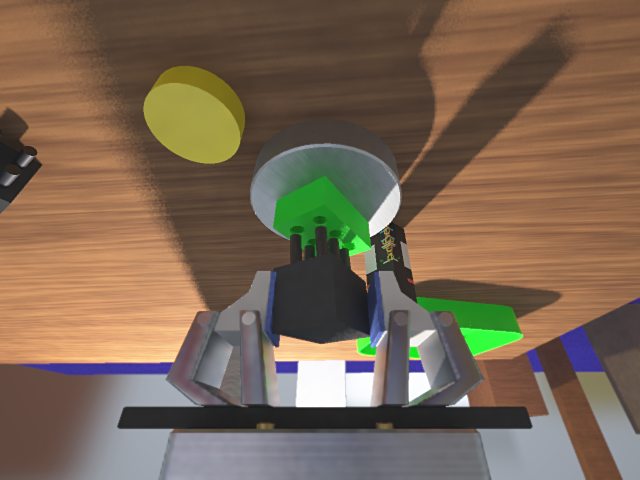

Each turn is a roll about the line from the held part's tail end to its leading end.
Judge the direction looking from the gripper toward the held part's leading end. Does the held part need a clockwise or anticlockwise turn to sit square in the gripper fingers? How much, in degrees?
26 degrees clockwise

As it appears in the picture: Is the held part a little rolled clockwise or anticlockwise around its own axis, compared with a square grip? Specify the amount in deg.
26 degrees anticlockwise

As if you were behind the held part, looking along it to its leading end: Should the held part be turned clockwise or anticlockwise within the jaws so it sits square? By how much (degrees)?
26 degrees clockwise
